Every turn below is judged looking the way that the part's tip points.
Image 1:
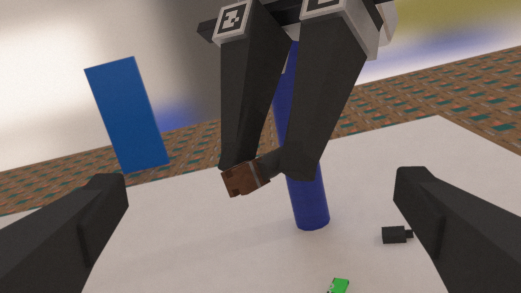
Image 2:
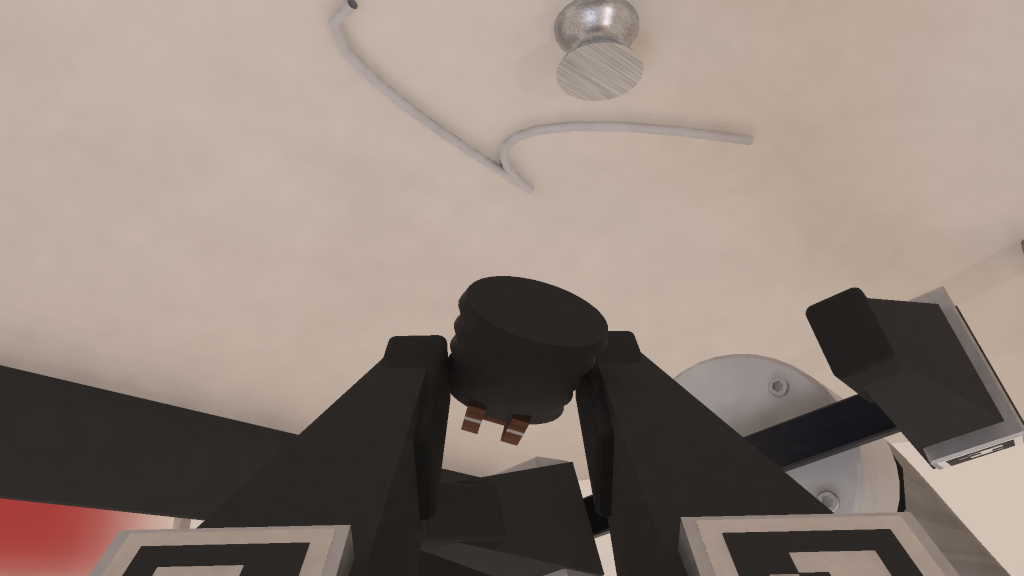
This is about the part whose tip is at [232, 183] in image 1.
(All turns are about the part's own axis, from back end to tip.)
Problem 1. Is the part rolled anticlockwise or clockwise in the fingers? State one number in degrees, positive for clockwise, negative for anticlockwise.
15.1
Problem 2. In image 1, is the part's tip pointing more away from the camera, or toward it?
Toward
